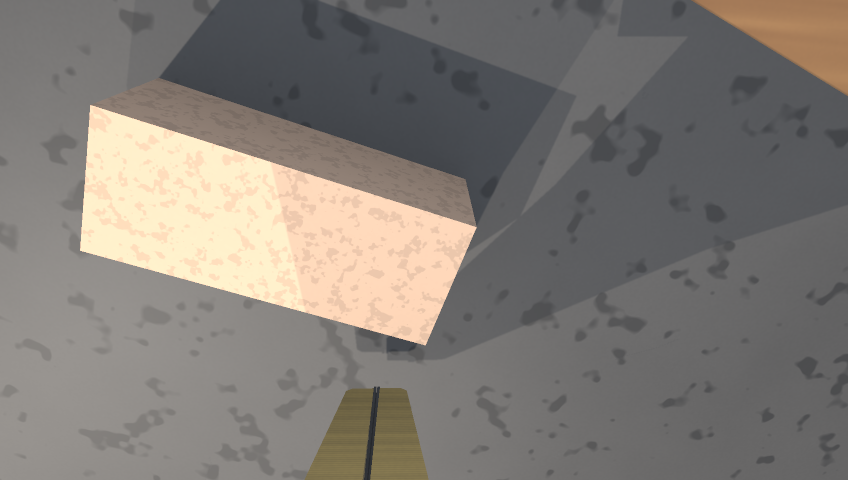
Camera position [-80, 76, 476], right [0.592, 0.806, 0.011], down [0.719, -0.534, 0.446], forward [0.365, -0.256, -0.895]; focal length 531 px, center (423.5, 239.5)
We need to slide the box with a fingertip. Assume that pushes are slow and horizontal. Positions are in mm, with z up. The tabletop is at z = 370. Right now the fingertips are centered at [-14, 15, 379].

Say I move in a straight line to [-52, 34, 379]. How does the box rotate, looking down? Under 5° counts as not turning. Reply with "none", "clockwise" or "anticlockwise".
anticlockwise
